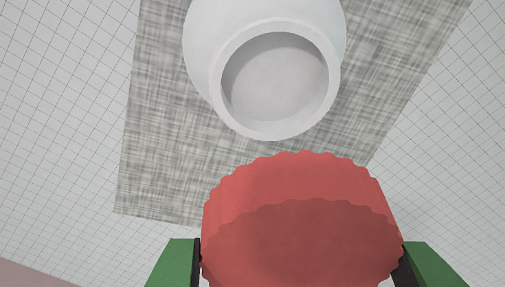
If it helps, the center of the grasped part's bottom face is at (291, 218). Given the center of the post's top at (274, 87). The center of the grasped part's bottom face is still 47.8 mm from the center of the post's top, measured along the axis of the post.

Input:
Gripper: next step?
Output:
Swing the grasped part's tail end 3° right and 5° toward the camera, pivoting on its leading end. Move the grasped part 0.005 m right and 0.025 m toward the camera. Then slide it straight on.
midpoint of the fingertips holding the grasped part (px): (295, 248)
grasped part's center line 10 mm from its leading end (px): (295, 243)
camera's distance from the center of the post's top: 14.8 cm
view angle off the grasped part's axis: 52°
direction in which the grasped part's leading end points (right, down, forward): [-0.01, -0.67, 0.74]
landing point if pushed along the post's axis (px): (274, 141)
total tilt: 6°
